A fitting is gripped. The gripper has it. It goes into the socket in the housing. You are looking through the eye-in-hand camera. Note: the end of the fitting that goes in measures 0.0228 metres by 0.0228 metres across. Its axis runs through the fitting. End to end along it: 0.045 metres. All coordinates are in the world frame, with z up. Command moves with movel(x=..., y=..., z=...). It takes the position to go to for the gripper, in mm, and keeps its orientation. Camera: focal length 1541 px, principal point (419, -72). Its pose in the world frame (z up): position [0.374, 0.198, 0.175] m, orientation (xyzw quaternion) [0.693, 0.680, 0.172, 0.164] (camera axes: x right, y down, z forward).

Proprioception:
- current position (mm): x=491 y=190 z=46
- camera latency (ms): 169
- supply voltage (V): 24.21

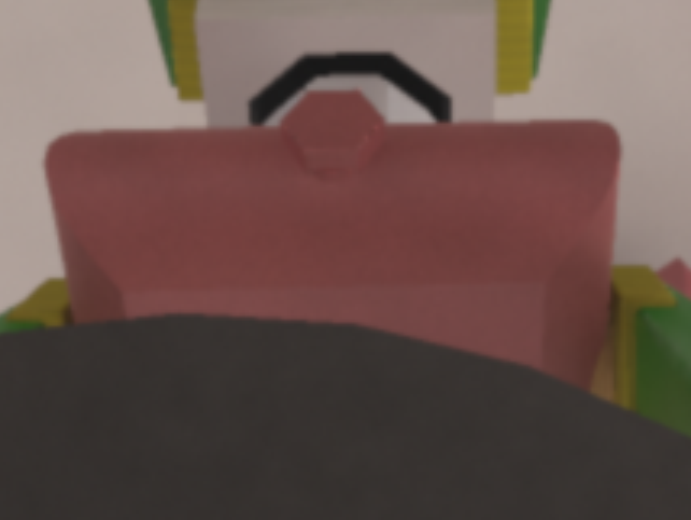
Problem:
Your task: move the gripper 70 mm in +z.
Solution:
movel(x=491, y=190, z=116)
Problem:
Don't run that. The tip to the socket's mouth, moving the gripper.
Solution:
movel(x=491, y=190, z=46)
